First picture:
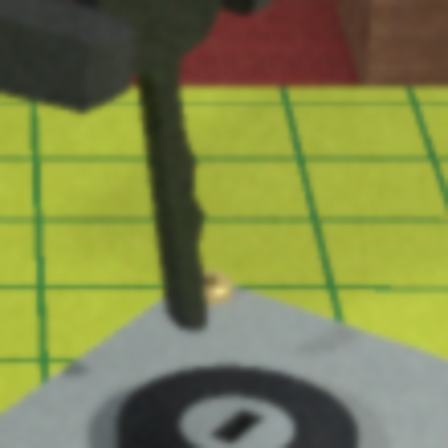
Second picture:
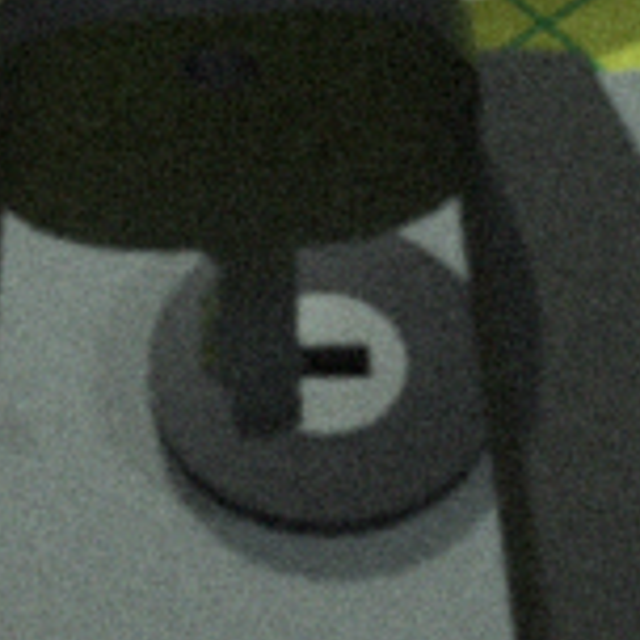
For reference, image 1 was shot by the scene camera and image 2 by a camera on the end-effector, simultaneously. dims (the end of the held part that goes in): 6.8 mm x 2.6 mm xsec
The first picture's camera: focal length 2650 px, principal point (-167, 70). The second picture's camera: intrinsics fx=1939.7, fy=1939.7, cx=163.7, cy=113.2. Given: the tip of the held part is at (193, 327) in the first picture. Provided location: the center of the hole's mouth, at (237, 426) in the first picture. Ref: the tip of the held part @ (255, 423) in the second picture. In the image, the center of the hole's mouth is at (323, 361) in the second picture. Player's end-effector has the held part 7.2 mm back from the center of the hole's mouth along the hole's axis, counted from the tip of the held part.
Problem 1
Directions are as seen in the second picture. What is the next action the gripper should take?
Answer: Tilt the held part's upper end 11° further from the camera, pivoting on its tip. Shift the held part 5 mm to the right and 10 mm further from the camera. Then push it straight in.
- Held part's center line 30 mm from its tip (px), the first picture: (164, 87)
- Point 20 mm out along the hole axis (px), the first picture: (244, 275)
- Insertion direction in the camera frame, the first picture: [0.02, 0.91, 0.41]
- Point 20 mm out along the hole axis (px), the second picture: (326, 208)
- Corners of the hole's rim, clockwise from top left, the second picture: (275, 345), (370, 343), (373, 378), (276, 381)
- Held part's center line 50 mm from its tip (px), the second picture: (221, 77)
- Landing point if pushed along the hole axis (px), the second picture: (257, 472)
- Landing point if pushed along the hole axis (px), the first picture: (191, 380)
